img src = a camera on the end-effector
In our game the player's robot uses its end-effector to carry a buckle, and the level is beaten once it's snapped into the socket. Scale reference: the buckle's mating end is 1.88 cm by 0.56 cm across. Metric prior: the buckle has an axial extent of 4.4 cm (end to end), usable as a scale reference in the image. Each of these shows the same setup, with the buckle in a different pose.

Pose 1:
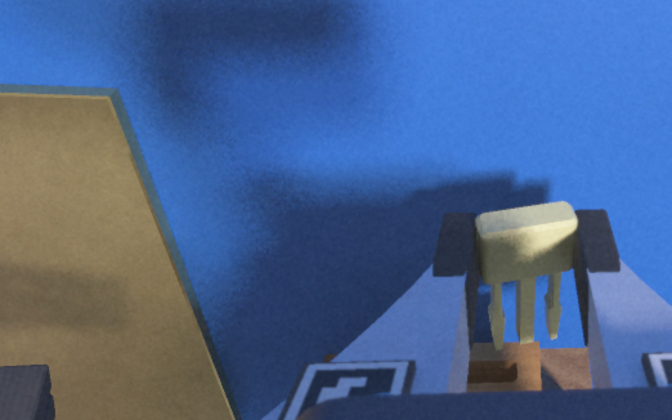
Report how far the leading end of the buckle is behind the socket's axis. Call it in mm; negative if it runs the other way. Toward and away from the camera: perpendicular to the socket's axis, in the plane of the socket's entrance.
+7.5

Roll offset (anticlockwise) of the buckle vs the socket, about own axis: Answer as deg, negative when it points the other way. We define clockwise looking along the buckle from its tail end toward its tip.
+13

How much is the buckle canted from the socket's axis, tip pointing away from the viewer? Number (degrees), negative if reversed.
+3

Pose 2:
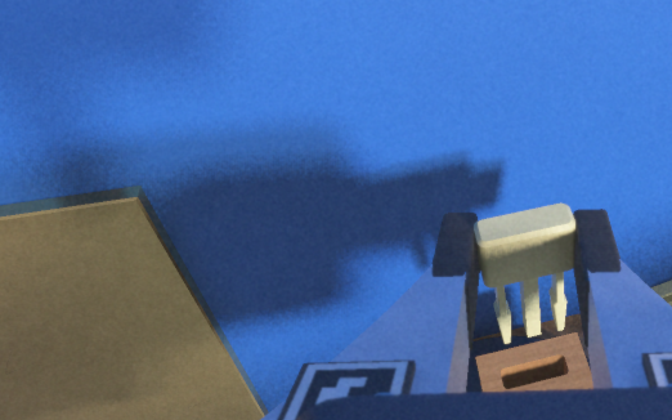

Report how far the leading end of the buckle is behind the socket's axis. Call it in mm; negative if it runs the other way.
-0.6

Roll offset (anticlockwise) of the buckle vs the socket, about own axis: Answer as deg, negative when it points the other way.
0

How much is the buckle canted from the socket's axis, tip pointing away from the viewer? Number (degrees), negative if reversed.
0

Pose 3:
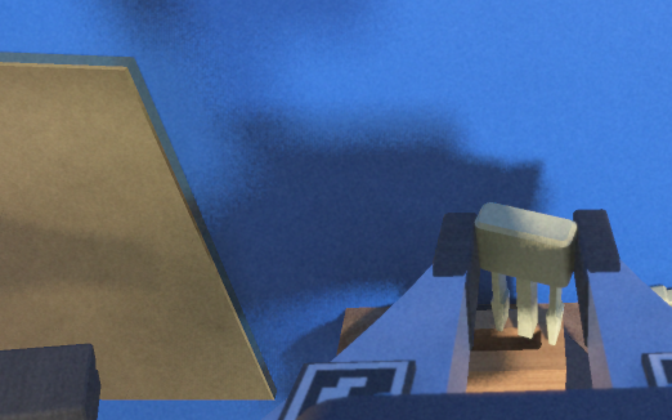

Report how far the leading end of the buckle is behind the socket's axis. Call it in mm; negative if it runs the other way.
+2.0

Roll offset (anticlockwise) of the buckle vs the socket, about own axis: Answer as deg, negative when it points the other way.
-19

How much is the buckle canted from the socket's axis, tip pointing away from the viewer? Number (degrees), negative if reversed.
+1

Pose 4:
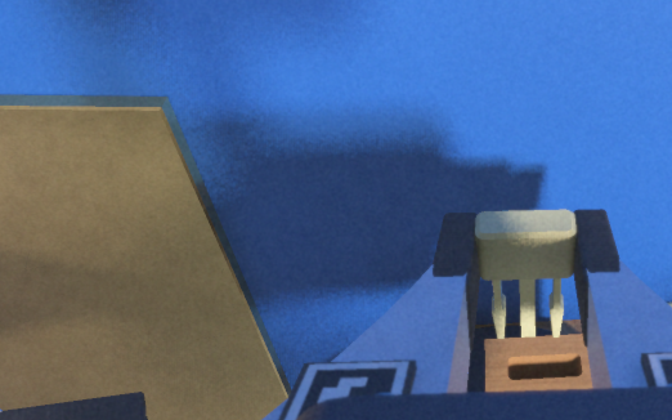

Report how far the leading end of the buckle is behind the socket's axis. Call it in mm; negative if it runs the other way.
+7.3

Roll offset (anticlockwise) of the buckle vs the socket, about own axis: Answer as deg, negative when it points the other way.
-2

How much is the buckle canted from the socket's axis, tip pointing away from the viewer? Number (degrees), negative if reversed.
0

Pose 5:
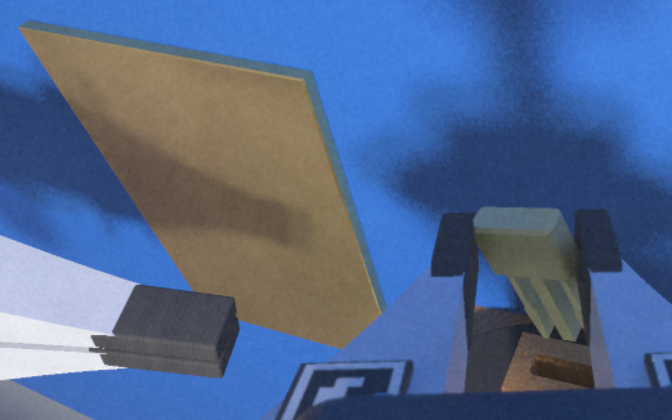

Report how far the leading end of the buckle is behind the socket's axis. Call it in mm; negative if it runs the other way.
-1.2

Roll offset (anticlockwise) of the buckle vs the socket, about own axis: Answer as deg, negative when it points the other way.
-6

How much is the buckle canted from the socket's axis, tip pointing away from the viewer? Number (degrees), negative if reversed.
-5
